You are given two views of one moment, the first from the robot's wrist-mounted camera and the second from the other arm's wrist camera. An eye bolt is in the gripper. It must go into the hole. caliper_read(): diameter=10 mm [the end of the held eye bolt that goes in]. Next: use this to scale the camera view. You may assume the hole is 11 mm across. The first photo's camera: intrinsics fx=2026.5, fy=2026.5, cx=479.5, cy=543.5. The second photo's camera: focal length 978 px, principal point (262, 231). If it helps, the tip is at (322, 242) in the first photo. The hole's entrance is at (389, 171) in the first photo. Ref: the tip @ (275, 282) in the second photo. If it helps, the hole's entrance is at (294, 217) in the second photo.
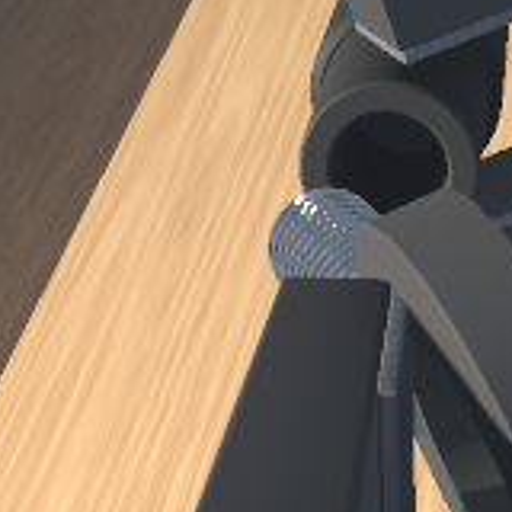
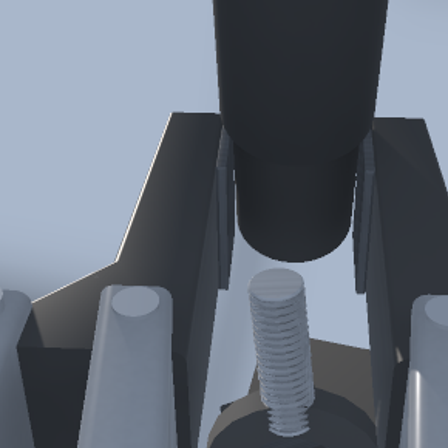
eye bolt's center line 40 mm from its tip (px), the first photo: (496, 432)
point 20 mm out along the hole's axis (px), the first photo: (371, 249)
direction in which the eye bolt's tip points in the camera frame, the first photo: [-0.36, -0.44, 0.82]
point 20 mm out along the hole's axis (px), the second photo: (292, 289)
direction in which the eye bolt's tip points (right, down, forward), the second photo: [-0.09, -0.85, -0.52]
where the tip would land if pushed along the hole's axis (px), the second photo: (276, 200)
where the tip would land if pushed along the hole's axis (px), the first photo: (347, 153)

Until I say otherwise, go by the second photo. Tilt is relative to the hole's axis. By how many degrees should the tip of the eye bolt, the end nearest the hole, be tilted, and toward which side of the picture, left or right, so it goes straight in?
5° to the right

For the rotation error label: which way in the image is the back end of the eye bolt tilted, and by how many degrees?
Right, 5°

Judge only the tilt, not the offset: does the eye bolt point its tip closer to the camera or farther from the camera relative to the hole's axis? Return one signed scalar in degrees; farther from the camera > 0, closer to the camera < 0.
22

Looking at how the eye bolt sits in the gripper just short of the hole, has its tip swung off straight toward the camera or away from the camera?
Its tip has swung 22° away from the camera.

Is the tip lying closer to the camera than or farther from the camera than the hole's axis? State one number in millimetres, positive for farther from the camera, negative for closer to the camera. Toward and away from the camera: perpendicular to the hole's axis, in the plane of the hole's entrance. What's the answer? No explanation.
3.2
